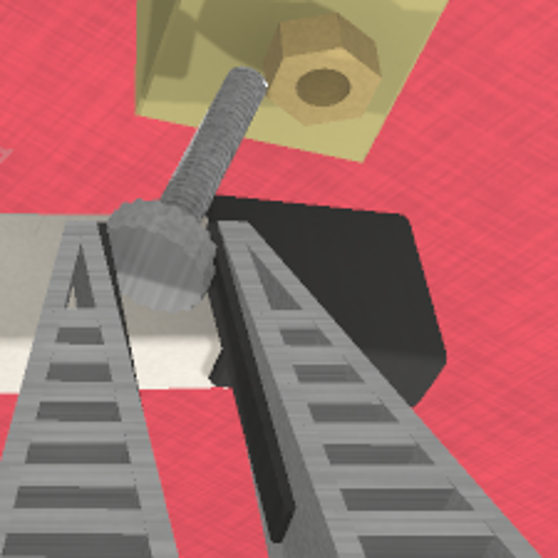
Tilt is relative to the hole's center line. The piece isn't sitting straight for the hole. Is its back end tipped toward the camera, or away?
Toward
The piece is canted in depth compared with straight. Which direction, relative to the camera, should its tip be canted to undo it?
Toward the camera
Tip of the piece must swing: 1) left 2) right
1
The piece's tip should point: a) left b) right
a
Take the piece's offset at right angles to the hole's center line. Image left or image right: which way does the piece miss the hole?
Image left
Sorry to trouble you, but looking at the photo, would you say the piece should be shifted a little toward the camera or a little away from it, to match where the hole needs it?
away
